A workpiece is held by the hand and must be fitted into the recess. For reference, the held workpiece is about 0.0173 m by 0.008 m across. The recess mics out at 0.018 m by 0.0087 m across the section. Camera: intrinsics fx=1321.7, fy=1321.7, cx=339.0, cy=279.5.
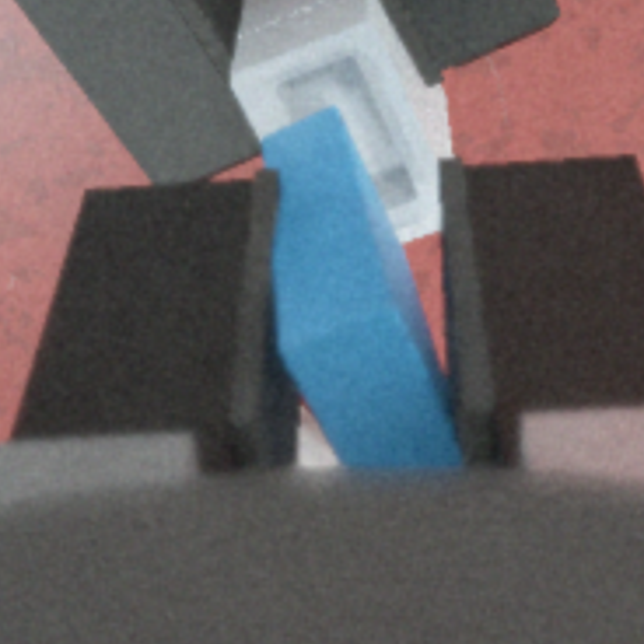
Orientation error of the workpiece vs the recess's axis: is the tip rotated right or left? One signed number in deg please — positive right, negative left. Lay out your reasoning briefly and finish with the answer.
Tip at [334, 197]
30 mm back along its center line: [365, 335]
If it were straight, that would be at [330, 399]
The difference has a component of 34.1 px right
At about 12.92 px/mm, that's 34.1 / 12.92 = 2.6 mm
Its rear end leans asin(2.6 / 30) = 5° that way, so its tip points left
Answer: -5

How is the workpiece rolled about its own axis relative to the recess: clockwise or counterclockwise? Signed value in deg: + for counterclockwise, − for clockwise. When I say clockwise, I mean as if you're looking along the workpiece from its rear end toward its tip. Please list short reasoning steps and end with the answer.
Across its tip, its midline runs from [297, 214] to [372, 181]
Matched to the recess, that would run from [297, 214] to [372, 181]
So it's rolled about 0°
Answer: 0

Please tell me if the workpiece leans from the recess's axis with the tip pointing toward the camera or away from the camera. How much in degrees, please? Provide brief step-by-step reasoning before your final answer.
If it were straight, the workpiece would be seen about 32° from end-on
It's seen about 21° from end-on
Its rear end leans 32 - 21 = 11° toward the camera, so its tip points away from the camera
Answer: away, 11°

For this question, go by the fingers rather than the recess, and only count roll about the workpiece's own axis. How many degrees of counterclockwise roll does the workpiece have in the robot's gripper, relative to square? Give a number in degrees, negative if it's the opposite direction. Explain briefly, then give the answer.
Across its tip, its midline runs from [297, 214] to [372, 181]
Square in the fingers, that would run from [293, 201] to [375, 193]
So it's rolled about 19° counterclockwise
Answer: +19

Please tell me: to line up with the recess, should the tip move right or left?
right

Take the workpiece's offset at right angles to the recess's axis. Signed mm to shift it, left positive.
-1.4 mm
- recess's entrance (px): [349, 151]
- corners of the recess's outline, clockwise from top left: [272, 93], [353, 61], [421, 207], [344, 234]
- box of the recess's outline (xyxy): [272, 61, 421, 234]
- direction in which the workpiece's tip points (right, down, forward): [-0.08, -0.41, 0.91]
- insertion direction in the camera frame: [0.01, -0.58, 0.81]
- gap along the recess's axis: 7.0 mm
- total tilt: 12°
